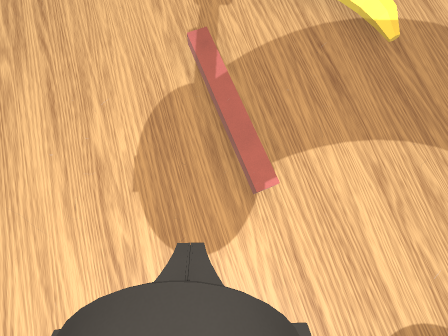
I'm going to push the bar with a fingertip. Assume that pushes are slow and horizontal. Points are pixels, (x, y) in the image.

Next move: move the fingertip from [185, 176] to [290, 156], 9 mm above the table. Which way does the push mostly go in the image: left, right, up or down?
right

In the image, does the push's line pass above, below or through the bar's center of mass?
Below it

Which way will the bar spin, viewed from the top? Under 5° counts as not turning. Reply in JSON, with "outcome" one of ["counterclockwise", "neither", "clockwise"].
{"outcome": "counterclockwise"}
